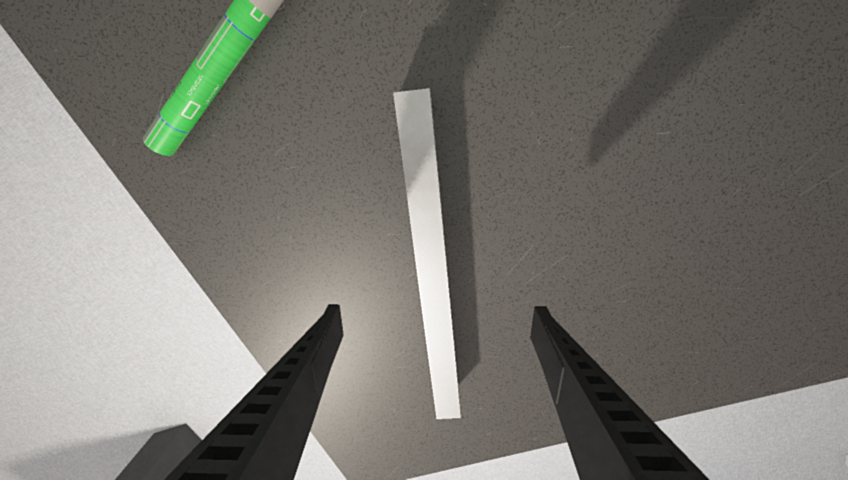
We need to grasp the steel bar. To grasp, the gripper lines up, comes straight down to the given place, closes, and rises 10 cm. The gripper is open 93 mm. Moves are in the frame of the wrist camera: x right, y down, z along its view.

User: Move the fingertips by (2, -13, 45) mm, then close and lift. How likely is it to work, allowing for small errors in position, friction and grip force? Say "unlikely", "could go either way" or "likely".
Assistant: could go either way
